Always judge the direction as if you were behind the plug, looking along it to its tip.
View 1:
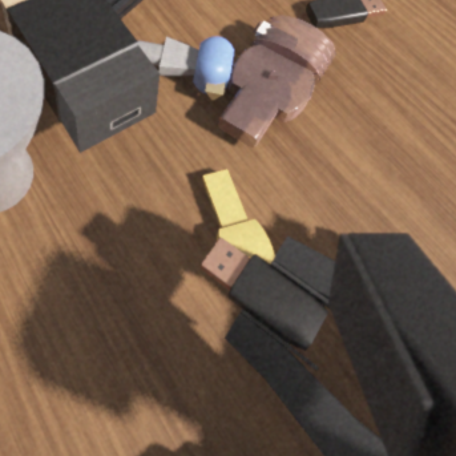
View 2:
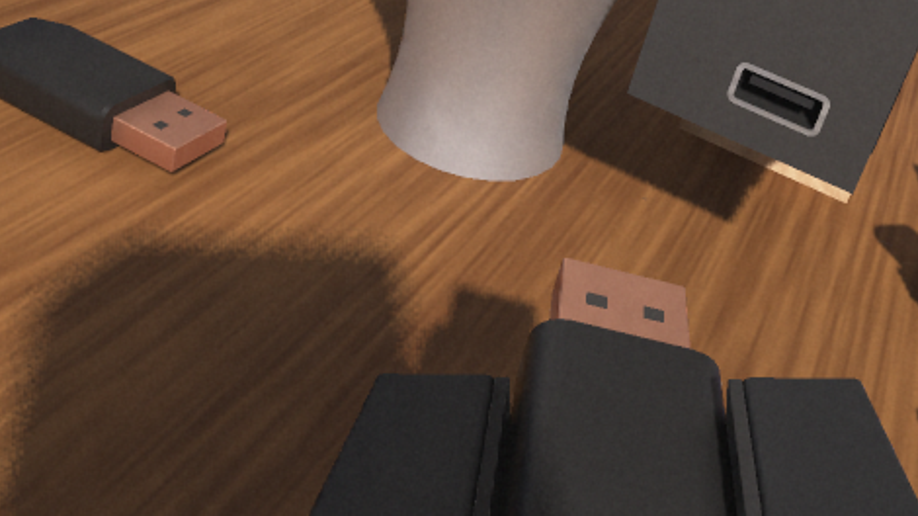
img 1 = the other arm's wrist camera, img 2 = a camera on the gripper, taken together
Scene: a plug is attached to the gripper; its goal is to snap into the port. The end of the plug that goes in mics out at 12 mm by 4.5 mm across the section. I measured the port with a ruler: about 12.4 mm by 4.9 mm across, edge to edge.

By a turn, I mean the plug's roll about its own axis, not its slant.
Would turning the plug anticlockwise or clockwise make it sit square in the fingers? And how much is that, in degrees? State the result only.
Anticlockwise, 16°
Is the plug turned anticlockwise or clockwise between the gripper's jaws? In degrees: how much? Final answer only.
Clockwise, 16°
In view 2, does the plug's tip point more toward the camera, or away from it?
Away
